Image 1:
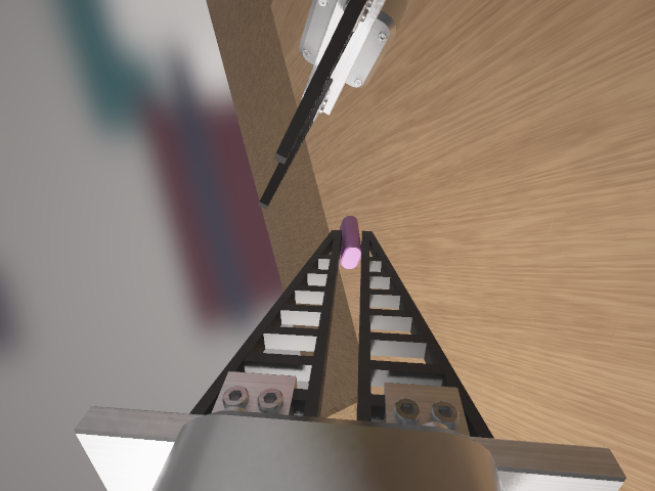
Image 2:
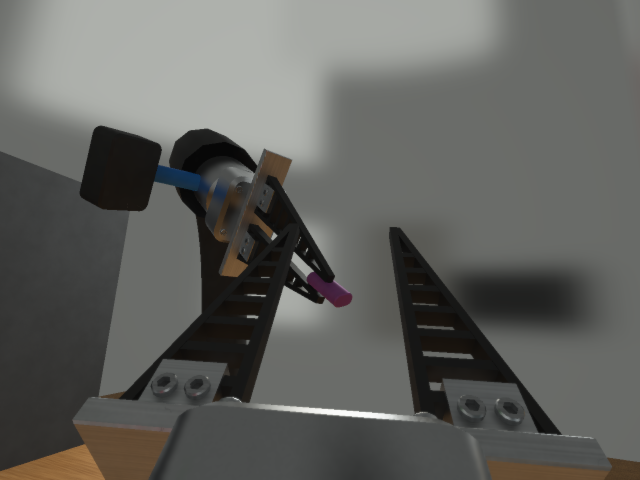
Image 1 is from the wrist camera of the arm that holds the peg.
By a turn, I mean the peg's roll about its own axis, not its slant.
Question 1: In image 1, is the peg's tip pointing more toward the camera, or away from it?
away

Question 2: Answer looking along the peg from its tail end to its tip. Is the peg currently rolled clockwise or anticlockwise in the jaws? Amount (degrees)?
clockwise, 18°
